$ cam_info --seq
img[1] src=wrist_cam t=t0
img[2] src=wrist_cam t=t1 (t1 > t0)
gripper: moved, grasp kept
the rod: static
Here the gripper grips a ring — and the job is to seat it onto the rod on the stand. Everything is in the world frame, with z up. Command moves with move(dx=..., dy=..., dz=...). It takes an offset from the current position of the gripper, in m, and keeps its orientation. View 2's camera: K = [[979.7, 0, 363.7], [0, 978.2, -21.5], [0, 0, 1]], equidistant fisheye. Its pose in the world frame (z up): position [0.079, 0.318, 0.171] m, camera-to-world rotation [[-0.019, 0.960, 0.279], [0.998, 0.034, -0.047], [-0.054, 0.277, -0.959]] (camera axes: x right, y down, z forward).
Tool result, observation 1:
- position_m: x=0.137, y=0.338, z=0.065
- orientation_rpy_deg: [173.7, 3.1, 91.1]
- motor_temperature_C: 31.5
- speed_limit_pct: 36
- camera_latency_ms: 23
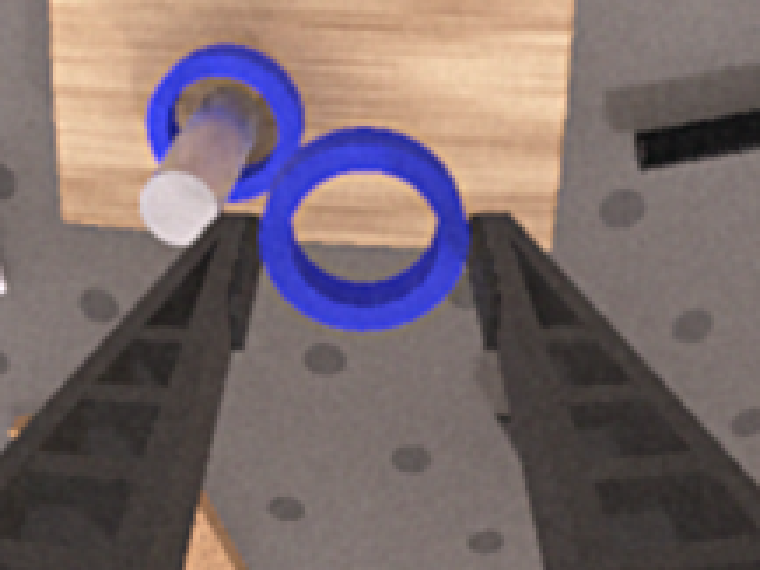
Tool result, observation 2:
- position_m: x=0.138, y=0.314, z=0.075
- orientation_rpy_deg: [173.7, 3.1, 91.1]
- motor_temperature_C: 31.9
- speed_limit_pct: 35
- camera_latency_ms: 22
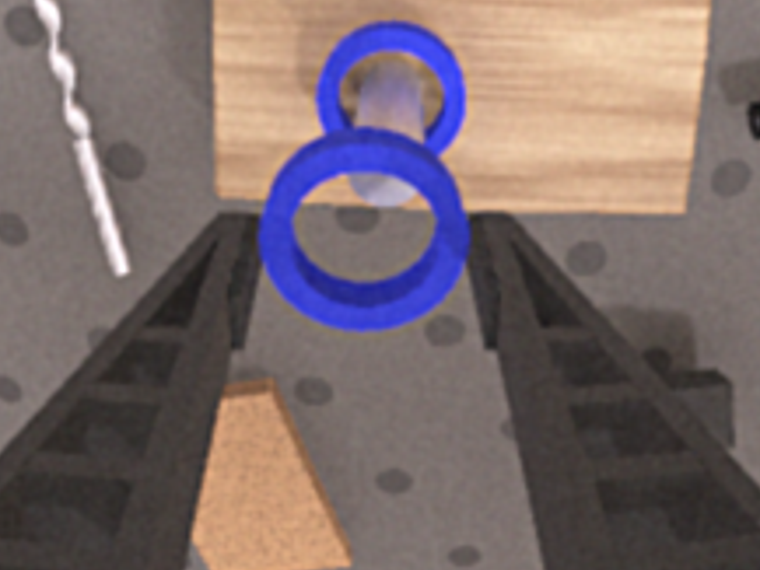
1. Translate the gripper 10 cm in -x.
move(dx=-0.100, dy=0.000, dz=0.000)
